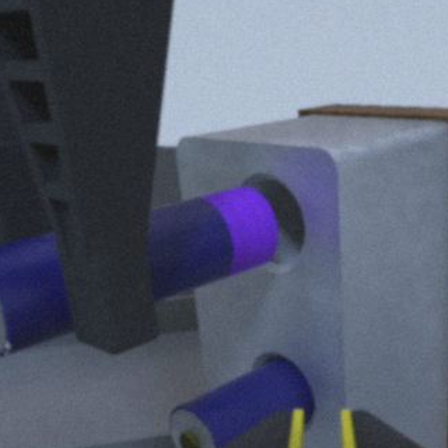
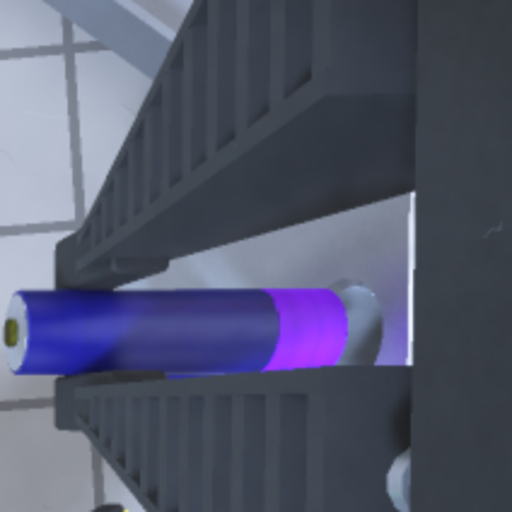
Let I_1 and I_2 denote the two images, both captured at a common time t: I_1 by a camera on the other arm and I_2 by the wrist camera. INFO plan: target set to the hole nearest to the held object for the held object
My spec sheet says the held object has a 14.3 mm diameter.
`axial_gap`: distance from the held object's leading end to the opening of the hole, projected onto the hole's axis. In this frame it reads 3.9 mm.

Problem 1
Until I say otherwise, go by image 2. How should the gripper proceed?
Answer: It's lined up and straight, so guide it straight in.
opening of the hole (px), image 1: (268, 224)
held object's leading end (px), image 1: (251, 226)
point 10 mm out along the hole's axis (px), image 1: (227, 236)
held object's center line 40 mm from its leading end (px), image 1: (48, 287)
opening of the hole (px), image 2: (342, 334)
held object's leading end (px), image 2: (320, 331)
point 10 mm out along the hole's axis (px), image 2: (280, 334)
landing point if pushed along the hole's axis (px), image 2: (344, 331)
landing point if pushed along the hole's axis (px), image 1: (266, 221)
